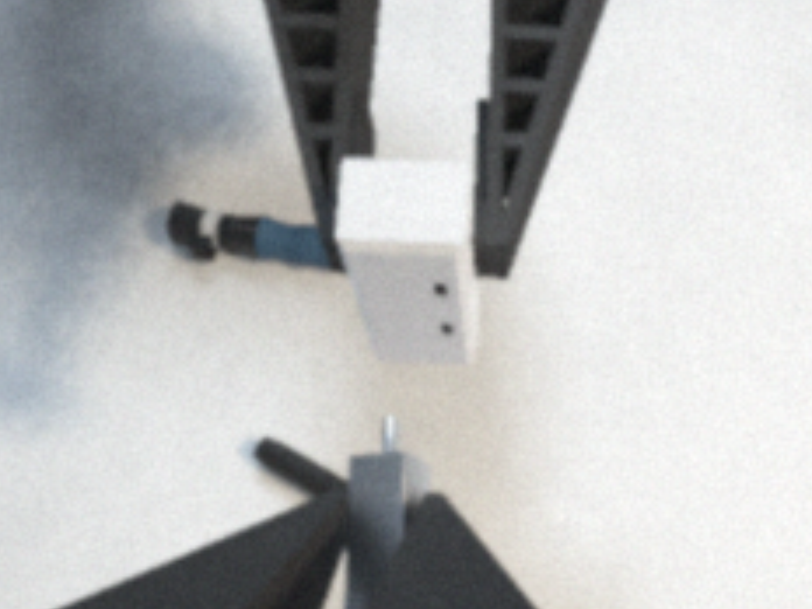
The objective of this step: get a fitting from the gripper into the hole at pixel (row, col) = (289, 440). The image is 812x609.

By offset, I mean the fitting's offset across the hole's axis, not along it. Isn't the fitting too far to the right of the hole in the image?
No
